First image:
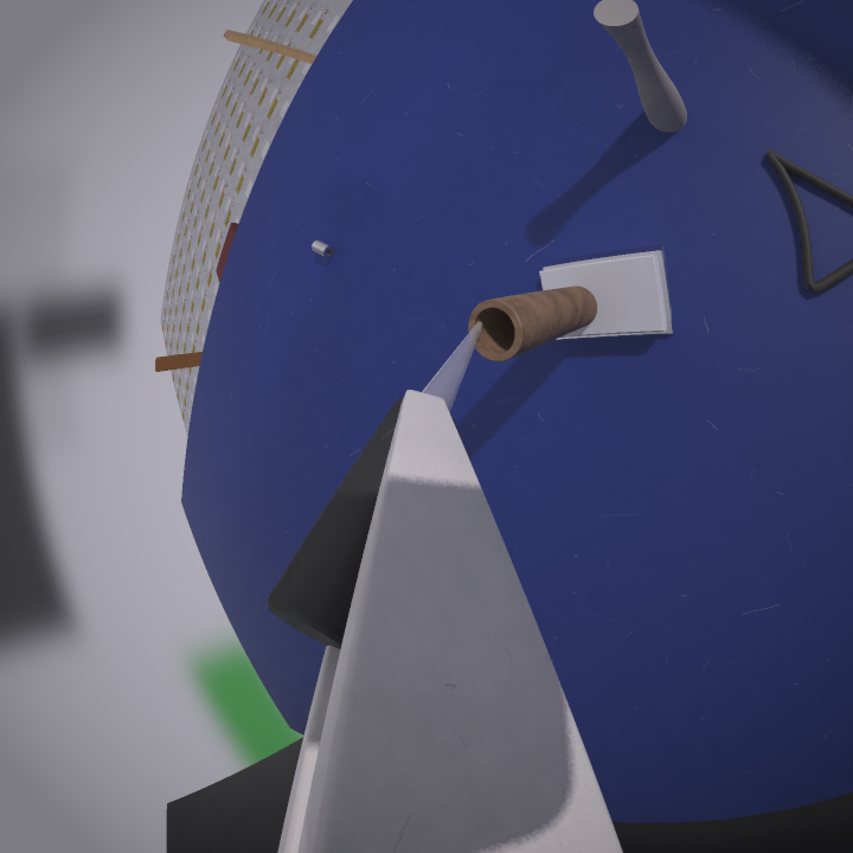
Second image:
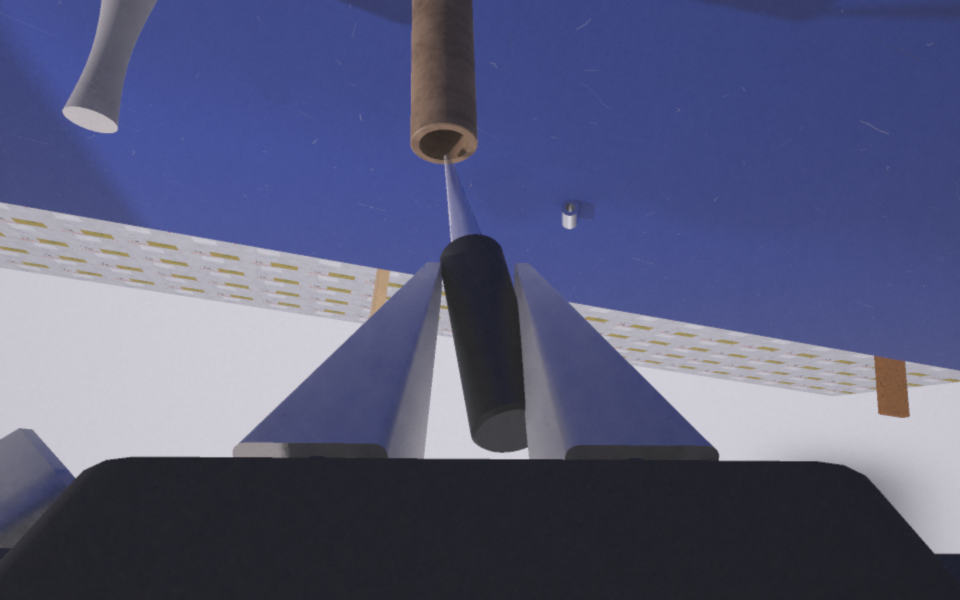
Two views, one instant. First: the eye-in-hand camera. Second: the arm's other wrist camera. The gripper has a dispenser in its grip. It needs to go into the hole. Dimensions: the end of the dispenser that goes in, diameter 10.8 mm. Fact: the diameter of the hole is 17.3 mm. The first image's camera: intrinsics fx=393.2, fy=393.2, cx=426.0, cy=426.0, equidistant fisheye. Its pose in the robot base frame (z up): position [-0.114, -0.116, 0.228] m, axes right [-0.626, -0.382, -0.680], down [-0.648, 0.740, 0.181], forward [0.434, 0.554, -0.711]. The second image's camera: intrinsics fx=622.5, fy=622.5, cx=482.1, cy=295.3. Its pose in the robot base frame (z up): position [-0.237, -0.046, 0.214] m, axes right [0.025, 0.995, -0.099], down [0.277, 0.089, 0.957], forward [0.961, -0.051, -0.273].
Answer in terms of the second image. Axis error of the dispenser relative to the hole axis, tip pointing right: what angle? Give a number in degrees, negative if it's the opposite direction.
-6.8

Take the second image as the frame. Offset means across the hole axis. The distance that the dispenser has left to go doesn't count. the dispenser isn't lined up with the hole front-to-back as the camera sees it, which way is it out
back, away from the camera

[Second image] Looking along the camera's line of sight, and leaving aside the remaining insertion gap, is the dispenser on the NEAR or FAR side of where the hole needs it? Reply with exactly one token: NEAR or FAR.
FAR

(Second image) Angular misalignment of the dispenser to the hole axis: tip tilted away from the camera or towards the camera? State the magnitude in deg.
23.5° away

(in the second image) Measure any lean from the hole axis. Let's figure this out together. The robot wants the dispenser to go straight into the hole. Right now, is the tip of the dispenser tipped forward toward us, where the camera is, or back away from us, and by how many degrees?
Back away from us, 23.5 degrees.
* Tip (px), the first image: (480, 324)
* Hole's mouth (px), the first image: (493, 331)
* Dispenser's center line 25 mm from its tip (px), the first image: (459, 360)
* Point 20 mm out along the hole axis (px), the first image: (461, 341)
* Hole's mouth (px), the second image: (444, 145)
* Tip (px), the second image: (447, 156)
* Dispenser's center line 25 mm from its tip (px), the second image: (457, 198)
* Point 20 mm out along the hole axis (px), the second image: (444, 195)
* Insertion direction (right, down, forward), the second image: [-0.03, -0.92, 0.38]
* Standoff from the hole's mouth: 0.6 mm
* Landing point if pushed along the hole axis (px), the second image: (447, 155)
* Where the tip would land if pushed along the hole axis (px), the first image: (481, 323)

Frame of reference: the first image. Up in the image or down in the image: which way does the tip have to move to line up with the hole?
Down

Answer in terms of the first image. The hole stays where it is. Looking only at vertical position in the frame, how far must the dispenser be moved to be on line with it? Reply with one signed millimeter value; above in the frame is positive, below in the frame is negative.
-3.9 mm
